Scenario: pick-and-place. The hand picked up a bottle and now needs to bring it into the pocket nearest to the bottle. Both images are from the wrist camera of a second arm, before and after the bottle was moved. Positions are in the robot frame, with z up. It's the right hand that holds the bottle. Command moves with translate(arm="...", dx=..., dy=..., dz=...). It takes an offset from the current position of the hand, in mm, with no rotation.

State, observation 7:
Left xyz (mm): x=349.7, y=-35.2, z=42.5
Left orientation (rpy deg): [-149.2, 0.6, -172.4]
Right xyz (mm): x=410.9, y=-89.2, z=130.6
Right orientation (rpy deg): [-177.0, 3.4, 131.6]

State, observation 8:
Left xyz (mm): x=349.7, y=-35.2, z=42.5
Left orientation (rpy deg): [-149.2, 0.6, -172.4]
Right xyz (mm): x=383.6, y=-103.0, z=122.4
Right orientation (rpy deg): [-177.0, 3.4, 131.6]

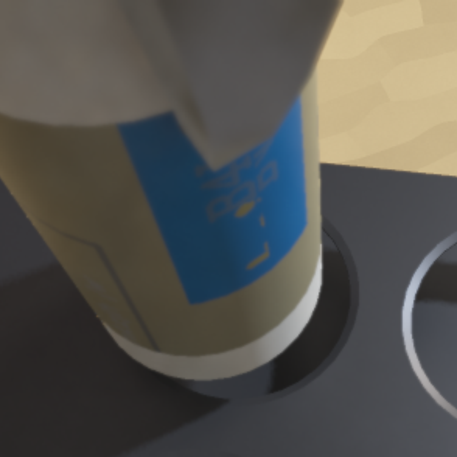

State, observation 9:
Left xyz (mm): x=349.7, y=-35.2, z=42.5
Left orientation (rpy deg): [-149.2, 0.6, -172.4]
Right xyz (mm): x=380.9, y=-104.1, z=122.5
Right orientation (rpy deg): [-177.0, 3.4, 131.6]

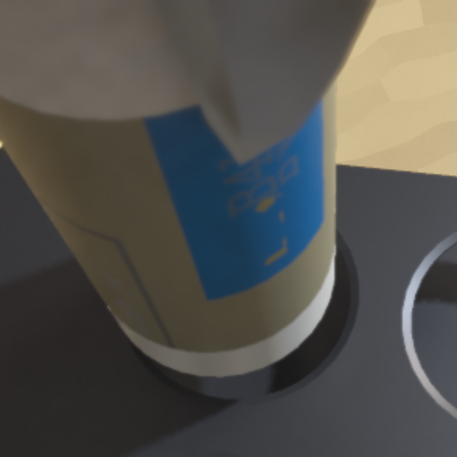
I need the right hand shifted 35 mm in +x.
translate(arm="right", dx=35.0, dy=0.0, dz=0.0)
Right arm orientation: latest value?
[-177.0, 3.4, 131.6]
